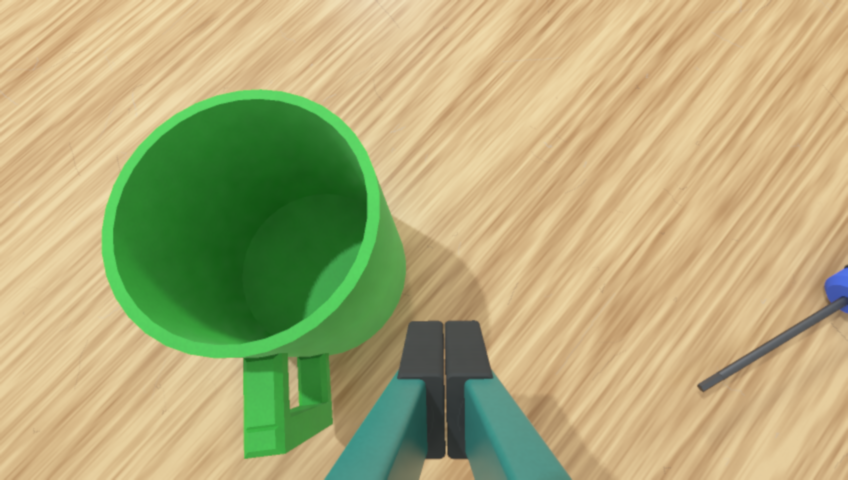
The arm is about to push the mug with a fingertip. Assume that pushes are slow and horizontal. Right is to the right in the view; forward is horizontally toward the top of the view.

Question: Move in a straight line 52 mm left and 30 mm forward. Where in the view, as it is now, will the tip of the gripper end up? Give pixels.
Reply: (275, 252)

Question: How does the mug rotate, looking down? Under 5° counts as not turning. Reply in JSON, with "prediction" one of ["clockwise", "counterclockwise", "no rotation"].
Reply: {"prediction": "no rotation"}

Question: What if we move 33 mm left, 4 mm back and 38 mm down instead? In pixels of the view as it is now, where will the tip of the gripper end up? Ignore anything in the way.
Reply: (358, 364)

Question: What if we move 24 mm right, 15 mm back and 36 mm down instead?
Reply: (511, 395)
